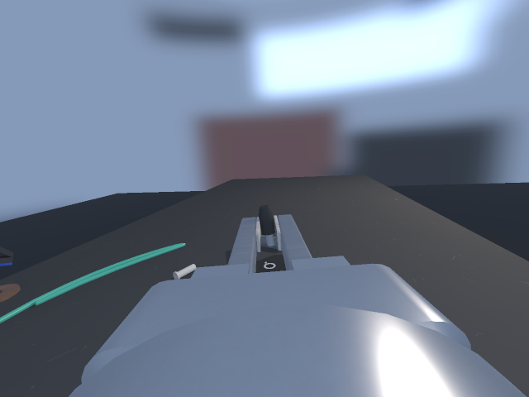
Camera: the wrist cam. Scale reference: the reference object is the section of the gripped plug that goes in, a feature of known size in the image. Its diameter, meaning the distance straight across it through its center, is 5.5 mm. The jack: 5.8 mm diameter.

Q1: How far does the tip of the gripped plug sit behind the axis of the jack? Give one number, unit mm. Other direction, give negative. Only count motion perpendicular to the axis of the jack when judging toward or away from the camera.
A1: 7.5
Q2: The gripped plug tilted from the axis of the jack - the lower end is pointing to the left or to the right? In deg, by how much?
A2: 6 degrees right
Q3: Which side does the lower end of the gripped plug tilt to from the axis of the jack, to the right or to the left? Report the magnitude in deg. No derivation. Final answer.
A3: 6 degrees right
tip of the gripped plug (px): (271,245)
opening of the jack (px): (269,265)
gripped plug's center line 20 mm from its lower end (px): (266,221)
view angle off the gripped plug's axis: 65 degrees
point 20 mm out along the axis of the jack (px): (268,241)
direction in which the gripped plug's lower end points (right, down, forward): [0.16, 0.96, 0.22]
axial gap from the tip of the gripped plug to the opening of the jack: 13.1 mm
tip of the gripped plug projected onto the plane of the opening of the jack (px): (271,261)
